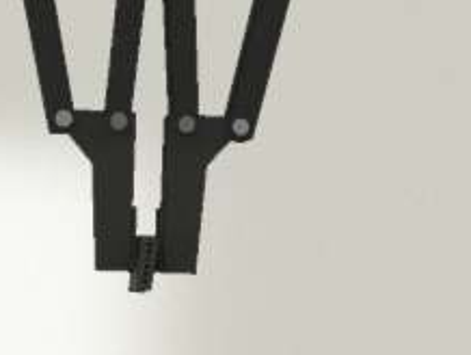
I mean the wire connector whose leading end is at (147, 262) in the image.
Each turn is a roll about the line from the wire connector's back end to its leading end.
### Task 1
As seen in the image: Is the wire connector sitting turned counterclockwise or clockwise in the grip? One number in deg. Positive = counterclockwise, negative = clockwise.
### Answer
-6
